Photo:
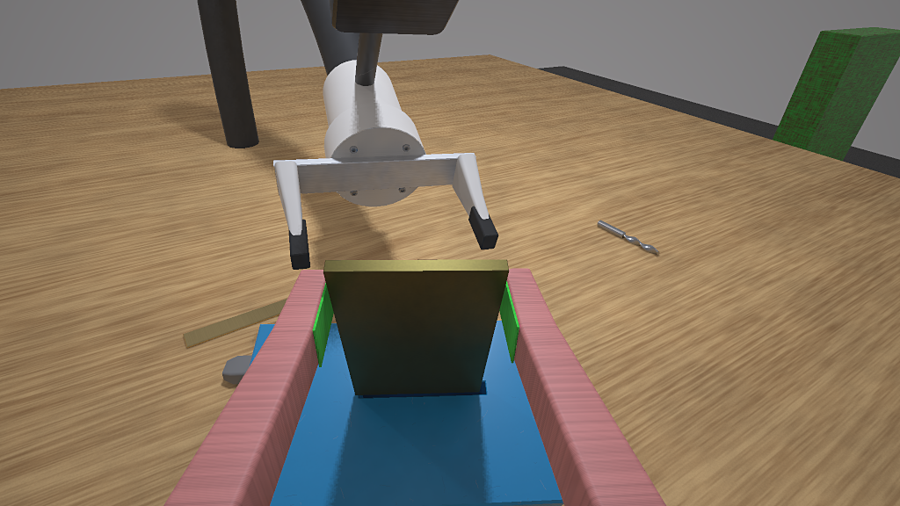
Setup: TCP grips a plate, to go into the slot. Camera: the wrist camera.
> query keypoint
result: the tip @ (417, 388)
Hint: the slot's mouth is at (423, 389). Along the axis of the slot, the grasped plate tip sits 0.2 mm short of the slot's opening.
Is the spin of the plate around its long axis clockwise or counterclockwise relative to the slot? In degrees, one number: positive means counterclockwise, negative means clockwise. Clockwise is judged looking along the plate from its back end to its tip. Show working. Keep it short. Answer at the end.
Across its tip, its midline runs from (355, 390) to (478, 387)
Matched to the slot, that would run from (355, 390) to (478, 387)
So it's rolled about 0°
Answer: 0

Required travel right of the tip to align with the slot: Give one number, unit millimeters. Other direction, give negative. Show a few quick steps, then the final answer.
Tip at (417, 388), slot at (423, 389)
Gap along the axis ≈ 0.2 mm
Pushed straight in, it lands at (417, 389)
Its miss has a component of 5.4 px left
Scale that way ≈ 2.23 px/mm
Offset = 5.4 / 2.23 = 2.4 mm
Answer: +2.4

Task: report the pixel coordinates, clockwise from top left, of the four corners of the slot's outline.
(360, 384), (485, 381), (486, 394), (358, 397)

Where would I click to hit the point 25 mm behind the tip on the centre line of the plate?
(417, 363)

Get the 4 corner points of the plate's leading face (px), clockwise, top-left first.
(356, 385), (478, 382), (479, 392), (355, 395)

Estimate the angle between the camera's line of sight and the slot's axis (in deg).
23

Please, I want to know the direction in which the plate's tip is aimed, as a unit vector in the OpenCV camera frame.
[-0.05, 0.65, 0.76]

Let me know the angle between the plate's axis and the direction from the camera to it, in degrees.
24
